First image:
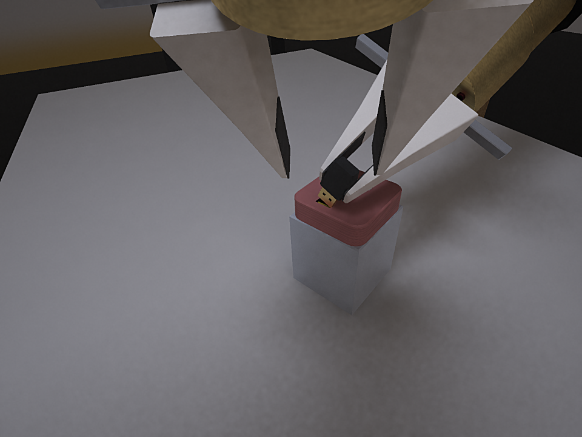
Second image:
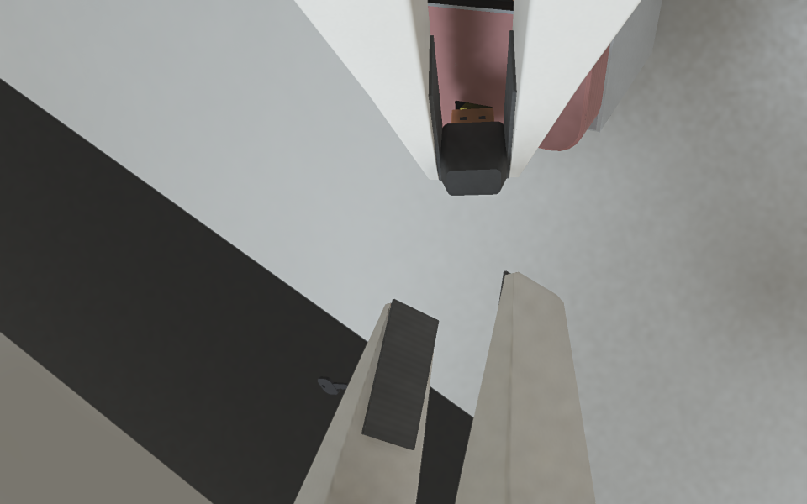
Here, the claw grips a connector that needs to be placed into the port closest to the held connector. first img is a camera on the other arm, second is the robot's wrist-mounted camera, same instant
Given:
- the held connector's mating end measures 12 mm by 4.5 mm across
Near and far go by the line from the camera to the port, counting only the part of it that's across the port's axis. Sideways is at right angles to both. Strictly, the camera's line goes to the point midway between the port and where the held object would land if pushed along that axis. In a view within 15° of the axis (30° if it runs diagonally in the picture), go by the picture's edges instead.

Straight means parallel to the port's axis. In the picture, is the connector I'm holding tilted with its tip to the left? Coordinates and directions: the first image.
Yes

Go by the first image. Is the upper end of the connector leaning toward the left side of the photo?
No

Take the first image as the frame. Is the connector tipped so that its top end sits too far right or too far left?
right

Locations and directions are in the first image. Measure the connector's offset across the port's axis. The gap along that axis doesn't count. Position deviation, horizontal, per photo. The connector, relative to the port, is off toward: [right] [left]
Right

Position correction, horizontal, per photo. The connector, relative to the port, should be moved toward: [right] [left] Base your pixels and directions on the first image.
Left

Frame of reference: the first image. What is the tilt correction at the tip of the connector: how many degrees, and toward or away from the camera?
17° toward the camera

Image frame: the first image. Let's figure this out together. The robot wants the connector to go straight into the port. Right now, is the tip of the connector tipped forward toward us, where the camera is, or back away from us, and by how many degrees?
Back away from us, 17 degrees.
